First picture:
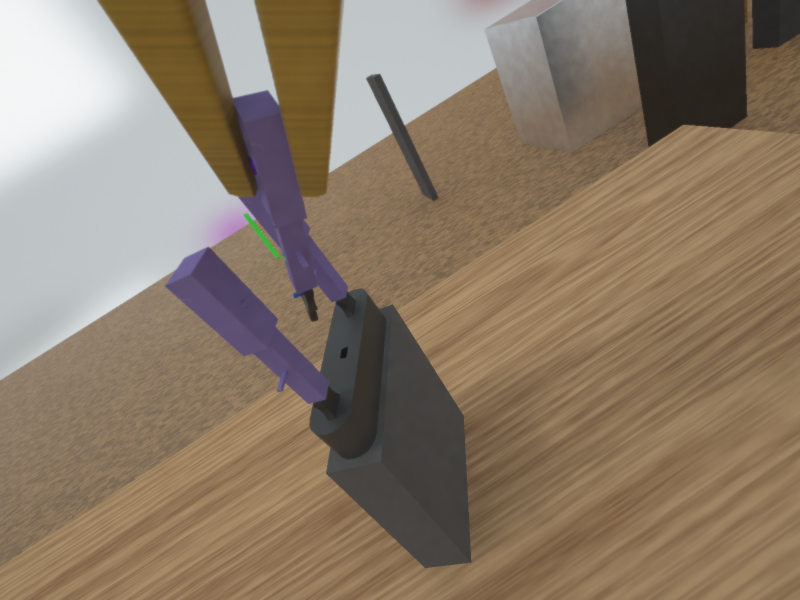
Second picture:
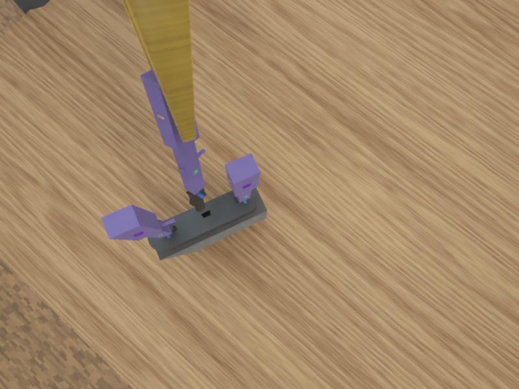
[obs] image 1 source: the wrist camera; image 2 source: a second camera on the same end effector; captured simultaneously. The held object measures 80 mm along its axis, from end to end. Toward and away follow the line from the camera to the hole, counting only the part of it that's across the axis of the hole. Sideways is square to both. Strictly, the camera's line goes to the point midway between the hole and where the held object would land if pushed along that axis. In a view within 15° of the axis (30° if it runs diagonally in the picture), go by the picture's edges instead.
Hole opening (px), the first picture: [344, 352]
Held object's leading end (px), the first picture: [313, 317]
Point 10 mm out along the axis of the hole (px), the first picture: [330, 337]
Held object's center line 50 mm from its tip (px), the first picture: [284, 211]
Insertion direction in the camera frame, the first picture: [0.45, 0.67, 0.58]
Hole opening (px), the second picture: [206, 214]
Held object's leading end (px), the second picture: [201, 209]
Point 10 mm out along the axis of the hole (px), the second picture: [204, 212]
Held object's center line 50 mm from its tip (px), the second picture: [182, 141]
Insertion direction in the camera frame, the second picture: [-0.06, 0.18, 0.98]
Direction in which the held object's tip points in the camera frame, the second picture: [0.00, 0.63, 0.78]
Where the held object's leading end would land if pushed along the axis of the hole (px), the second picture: [206, 214]
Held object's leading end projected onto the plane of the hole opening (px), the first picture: [344, 352]
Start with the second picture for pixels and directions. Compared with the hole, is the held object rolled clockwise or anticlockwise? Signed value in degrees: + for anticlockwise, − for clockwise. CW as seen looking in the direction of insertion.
28
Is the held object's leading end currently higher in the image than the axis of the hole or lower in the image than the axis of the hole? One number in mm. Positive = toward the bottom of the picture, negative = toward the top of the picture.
0
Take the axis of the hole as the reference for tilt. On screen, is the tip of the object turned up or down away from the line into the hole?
down
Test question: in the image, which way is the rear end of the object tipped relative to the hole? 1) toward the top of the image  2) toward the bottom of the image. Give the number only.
1
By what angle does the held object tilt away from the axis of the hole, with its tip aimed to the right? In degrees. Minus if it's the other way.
3
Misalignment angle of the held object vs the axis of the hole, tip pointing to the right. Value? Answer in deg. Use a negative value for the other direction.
3
